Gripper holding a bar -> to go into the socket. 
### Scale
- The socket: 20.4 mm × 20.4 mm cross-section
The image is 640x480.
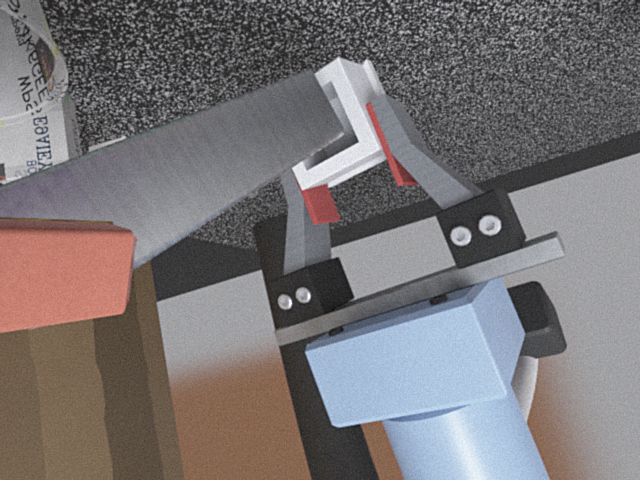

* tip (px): [304, 116]
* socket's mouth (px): [318, 127]
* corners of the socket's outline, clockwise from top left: [280, 113], [331, 80], [359, 142], [306, 171]
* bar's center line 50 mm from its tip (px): [176, 182]
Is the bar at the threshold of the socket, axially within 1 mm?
no
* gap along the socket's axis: 9.9 mm
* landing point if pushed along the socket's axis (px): [319, 117]
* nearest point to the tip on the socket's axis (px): [303, 127]
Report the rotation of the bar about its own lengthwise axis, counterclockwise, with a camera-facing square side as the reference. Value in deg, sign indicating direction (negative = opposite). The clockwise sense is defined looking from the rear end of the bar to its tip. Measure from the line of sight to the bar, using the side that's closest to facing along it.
5
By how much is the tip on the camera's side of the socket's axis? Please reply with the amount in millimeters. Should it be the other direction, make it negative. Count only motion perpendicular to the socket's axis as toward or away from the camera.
0.2
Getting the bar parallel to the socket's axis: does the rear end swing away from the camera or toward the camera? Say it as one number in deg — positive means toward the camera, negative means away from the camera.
6
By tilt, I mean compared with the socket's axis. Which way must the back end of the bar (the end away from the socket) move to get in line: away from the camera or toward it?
Toward it
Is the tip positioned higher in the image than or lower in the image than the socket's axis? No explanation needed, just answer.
higher
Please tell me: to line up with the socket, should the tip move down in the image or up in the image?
down
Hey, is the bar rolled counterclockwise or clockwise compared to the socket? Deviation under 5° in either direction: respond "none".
none
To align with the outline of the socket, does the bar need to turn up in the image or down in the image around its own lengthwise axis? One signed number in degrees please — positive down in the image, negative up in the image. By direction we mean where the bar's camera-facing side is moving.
-1
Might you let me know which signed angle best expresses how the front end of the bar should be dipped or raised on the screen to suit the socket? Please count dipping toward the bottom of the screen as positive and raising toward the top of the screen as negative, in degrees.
+16°
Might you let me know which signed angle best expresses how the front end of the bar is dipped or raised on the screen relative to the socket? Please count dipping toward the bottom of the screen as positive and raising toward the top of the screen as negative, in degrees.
-16°
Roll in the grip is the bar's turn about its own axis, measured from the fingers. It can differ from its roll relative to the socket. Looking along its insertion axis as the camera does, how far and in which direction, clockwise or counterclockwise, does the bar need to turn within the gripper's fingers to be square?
It needs to turn 28° clockwise in the fingers.
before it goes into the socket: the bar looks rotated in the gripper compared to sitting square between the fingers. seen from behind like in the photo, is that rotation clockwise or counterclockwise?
counterclockwise
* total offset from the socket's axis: 3.0 mm
